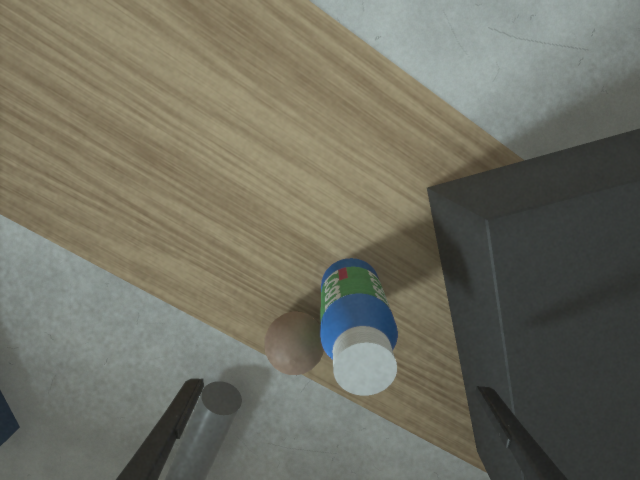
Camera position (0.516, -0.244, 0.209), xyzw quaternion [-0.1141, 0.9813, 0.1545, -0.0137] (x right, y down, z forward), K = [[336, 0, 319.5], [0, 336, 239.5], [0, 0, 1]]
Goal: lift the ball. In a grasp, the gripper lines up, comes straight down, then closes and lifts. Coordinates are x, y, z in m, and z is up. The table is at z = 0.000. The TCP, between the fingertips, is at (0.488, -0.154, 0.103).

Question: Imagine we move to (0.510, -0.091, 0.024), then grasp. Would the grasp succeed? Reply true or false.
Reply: false

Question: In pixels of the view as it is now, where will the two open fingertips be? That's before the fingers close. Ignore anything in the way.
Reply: (199, 367) and (357, 371)

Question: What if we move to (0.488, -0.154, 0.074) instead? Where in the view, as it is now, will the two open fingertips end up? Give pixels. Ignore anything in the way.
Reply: (224, 338) and (448, 344)

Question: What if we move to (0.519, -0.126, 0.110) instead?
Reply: (106, 440) and (379, 448)
